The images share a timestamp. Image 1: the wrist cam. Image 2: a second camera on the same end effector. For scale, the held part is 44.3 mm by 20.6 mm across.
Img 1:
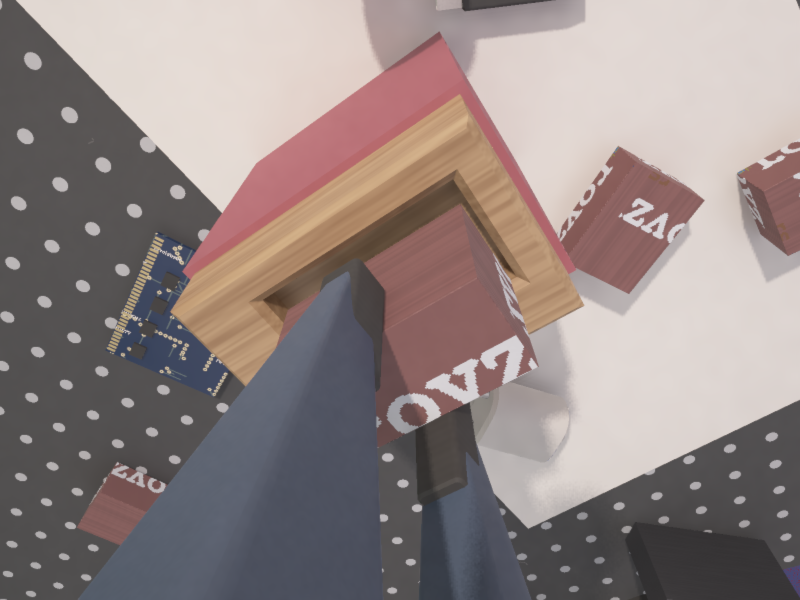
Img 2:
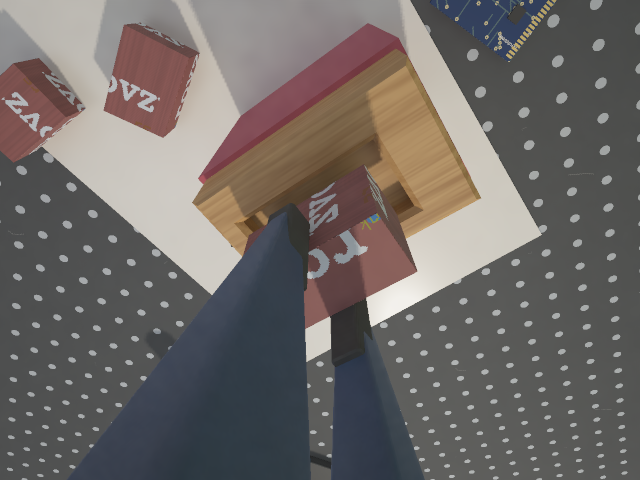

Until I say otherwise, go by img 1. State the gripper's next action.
It's lined up and straight, so slide it straight in.
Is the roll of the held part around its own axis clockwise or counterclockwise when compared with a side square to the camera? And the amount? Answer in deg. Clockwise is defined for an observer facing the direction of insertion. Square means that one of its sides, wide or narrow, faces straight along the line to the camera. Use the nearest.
Counterclockwise, 35°
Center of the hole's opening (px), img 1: (388, 292)
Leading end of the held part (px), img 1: (397, 294)
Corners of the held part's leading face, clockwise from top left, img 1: (288, 309), (460, 203), (510, 279), (343, 372)
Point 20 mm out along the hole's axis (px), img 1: (386, 343)
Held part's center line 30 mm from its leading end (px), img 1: (396, 379)
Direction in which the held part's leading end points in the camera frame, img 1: [0.00, -0.50, 0.87]
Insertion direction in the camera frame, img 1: [0.00, -0.50, 0.87]
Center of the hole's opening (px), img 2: (328, 216)
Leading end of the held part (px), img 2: (321, 224)
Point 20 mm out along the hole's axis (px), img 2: (329, 249)
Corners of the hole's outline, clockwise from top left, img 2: (242, 224), (373, 141), (415, 208), (290, 278)
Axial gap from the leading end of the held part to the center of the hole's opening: 3.1 mm
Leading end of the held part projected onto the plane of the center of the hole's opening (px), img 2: (321, 220)
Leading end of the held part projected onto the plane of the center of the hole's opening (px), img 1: (397, 287)
